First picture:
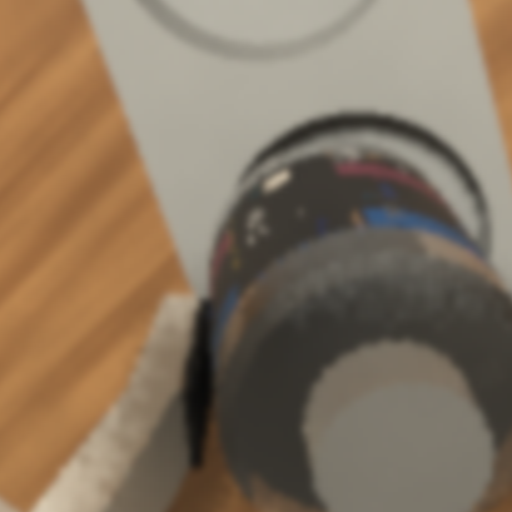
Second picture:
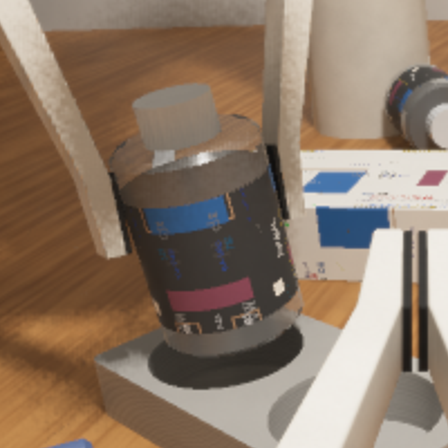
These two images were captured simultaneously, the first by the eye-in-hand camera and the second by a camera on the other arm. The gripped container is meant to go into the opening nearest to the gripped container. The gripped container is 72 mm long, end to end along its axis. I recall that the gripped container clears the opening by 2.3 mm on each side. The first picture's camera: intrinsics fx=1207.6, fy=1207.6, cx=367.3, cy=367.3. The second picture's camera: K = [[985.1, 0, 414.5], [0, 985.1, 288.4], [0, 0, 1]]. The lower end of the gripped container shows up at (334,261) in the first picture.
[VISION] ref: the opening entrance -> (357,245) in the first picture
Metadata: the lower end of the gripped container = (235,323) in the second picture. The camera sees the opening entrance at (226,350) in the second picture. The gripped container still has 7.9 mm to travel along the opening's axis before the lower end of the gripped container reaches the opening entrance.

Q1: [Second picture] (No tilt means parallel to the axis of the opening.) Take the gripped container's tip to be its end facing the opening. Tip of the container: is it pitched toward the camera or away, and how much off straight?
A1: Away, 2°

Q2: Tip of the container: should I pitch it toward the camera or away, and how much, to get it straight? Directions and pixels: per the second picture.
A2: Toward, 2°

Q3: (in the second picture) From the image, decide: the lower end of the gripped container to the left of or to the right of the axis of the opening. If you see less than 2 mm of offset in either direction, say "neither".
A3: right

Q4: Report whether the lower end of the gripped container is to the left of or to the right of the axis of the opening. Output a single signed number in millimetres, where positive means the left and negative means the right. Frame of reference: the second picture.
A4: -4.1
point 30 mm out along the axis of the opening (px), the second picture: (211,259)
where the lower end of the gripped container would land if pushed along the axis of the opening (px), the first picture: (333,246)
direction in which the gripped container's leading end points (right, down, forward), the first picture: [-0.14, -0.41, 0.90]

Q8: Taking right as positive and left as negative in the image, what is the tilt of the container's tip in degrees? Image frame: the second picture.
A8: 6°

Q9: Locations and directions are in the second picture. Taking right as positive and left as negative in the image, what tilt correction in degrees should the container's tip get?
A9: -6°
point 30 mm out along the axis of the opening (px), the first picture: (363,308)
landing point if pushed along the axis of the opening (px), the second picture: (239,346)
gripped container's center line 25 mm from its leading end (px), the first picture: (353,316)
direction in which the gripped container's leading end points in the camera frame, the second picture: [0.16, 0.88, 0.45]
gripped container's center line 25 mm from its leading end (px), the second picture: (214,249)
